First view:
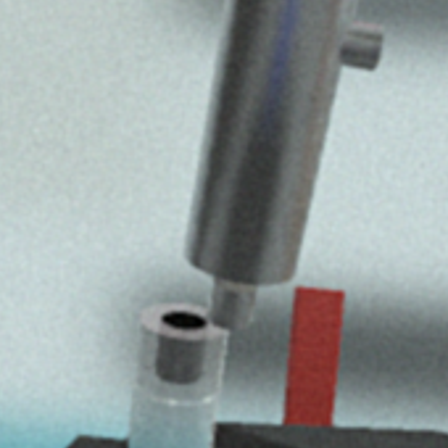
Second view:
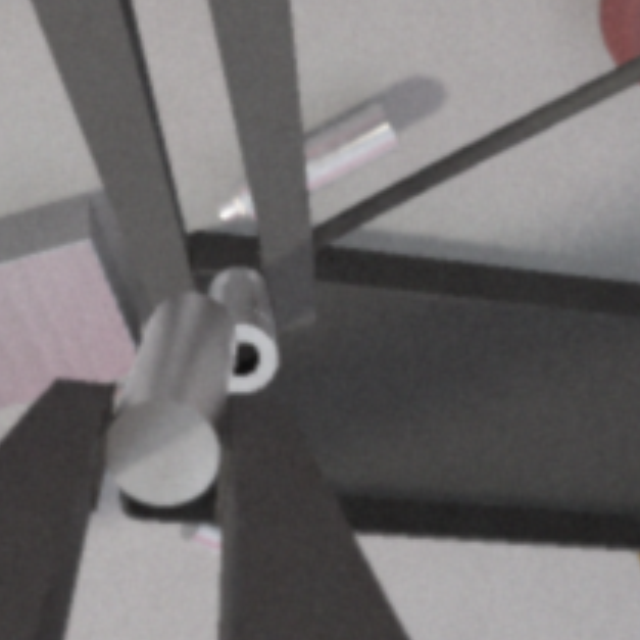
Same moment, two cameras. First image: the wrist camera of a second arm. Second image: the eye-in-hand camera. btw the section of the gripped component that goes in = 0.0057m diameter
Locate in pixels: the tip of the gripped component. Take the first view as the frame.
[227, 321]
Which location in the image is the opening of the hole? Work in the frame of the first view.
[184, 320]
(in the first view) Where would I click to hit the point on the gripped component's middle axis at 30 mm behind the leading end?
[275, 80]
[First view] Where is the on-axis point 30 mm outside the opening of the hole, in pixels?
[210, 96]
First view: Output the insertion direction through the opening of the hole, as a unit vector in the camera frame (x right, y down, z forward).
[-0.12, 0.88, 0.45]
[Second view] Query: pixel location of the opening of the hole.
[241, 358]
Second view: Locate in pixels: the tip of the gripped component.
[196, 320]
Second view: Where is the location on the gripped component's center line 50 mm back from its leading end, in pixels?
[164, 443]
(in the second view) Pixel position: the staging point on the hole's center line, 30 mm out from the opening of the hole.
[243, 429]
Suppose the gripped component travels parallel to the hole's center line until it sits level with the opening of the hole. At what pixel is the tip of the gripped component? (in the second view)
[197, 311]
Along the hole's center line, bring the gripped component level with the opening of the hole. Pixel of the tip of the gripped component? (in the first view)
[223, 355]
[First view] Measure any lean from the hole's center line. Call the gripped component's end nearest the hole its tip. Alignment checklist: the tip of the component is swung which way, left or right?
left
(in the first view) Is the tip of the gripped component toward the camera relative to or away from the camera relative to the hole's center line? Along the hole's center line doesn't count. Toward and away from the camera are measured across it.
Toward
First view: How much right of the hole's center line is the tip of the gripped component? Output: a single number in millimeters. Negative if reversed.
+5.6
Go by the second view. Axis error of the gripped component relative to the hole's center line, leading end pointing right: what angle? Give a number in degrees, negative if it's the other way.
+3
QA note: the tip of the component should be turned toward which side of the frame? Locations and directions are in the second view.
Left
